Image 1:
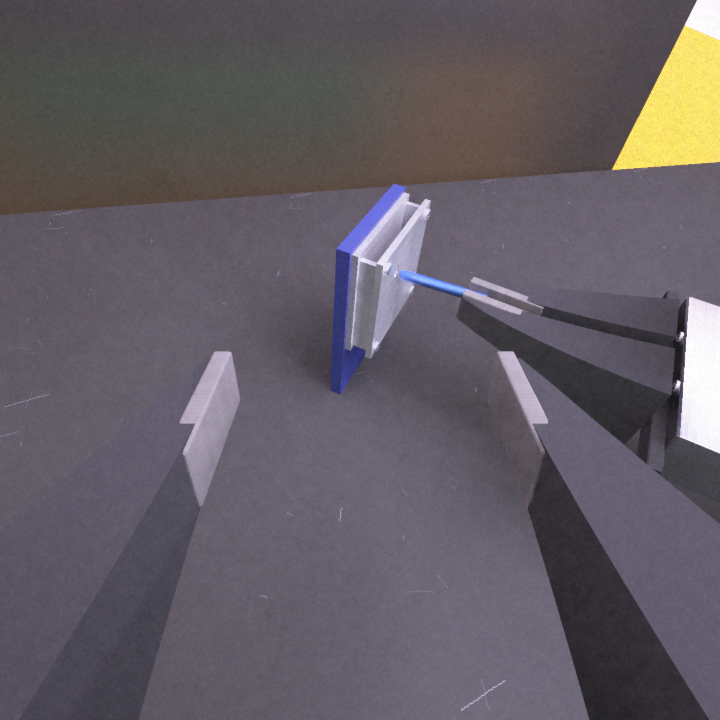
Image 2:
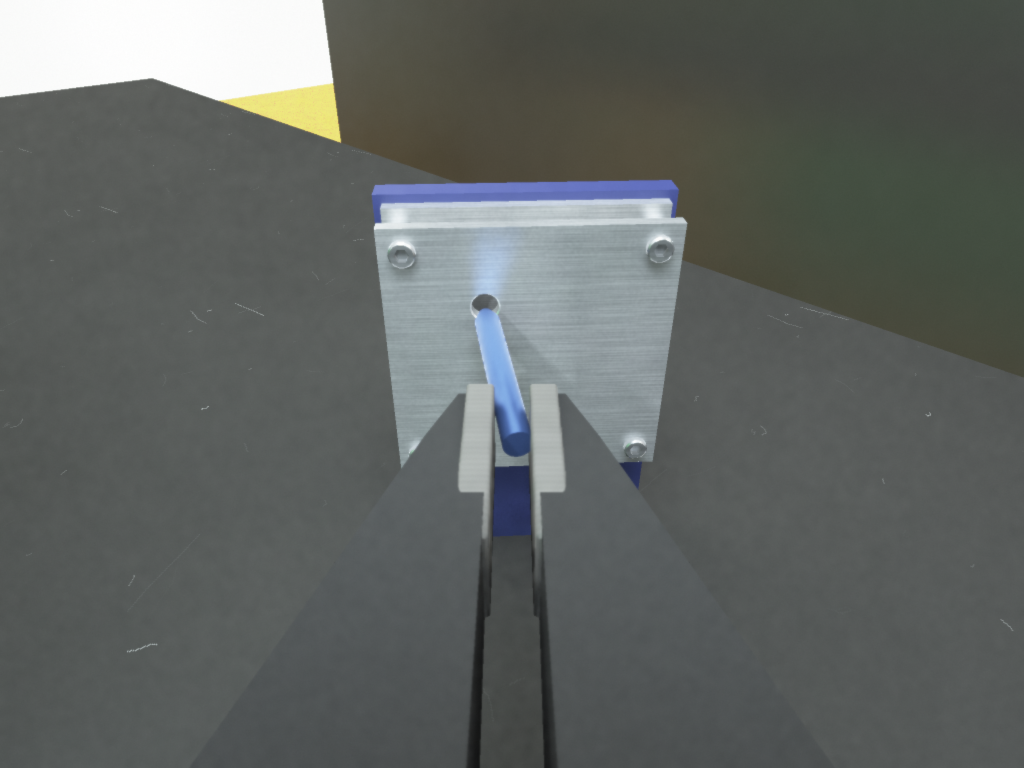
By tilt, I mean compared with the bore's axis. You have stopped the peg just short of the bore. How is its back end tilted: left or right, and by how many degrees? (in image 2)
Right, 6°
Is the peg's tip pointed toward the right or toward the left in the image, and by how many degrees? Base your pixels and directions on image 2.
Toward the left, 6°
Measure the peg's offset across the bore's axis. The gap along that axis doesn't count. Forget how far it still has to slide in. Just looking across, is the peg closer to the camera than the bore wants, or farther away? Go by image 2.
farther away
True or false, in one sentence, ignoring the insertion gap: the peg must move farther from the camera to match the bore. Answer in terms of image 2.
False, it must not move farther from the camera.
